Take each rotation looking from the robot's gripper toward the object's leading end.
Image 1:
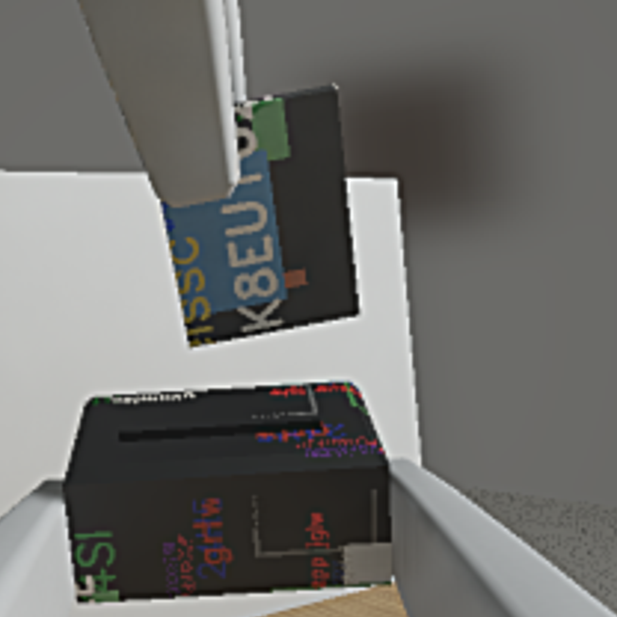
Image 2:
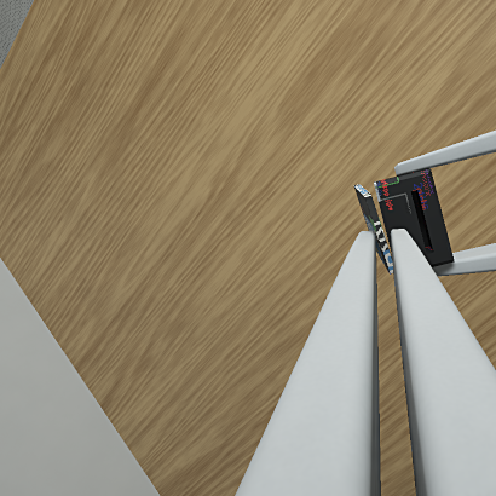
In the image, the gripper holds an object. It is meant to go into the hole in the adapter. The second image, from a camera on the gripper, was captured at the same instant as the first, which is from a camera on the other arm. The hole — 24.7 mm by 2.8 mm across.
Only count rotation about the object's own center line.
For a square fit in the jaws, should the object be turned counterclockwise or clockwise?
Clockwise

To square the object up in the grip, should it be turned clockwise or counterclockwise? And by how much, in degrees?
Clockwise, 14 deg
